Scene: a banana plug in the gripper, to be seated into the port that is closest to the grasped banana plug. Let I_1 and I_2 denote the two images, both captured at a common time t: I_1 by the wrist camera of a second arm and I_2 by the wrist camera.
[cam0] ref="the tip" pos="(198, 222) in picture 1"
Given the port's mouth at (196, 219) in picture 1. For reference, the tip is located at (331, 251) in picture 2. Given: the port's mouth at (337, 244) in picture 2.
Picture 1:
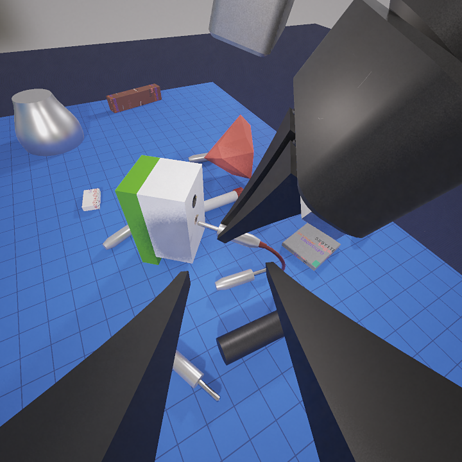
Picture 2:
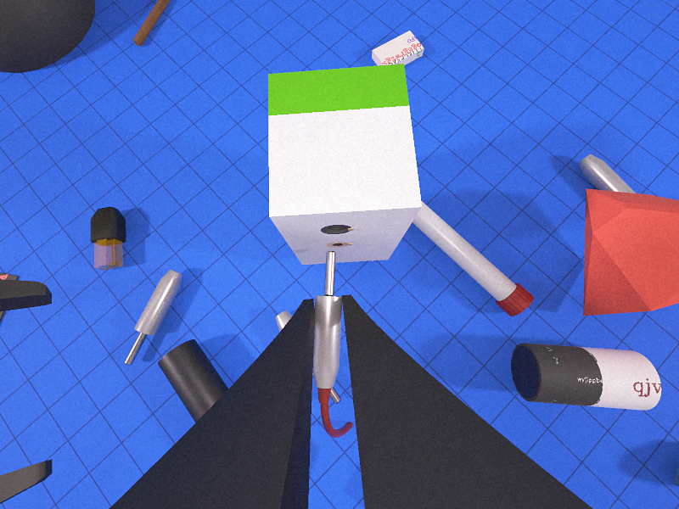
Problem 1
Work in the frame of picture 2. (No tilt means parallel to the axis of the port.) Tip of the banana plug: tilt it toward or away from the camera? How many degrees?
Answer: Away, 7°
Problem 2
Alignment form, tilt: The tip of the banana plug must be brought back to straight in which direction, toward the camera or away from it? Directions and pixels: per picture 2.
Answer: The tip must be brought back 7° away from the camera.
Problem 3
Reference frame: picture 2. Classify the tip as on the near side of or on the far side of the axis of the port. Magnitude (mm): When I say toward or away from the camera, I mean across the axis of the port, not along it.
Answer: 0.4 mm to the far side
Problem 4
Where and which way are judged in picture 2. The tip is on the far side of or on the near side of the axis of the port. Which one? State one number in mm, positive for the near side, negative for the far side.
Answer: -0.4
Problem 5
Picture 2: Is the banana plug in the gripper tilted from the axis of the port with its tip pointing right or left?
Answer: Right
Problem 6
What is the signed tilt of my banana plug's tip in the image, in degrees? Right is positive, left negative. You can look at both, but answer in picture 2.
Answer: 6°
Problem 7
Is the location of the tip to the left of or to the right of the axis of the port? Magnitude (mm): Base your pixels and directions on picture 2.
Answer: 2.7 mm left
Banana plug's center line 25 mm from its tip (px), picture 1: (226, 232)
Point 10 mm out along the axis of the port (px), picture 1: (207, 221)
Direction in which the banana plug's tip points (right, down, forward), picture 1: [-0.94, -0.33, 0.07]
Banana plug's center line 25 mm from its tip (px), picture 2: (328, 313)
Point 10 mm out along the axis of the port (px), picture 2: (339, 268)
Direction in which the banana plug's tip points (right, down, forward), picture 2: [0.05, -0.99, 0.10]
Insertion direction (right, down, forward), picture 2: [-0.05, -0.97, 0.23]
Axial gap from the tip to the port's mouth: 2.5 mm
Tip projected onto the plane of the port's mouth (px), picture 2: (330, 245)
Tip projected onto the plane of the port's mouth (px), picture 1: (195, 222)
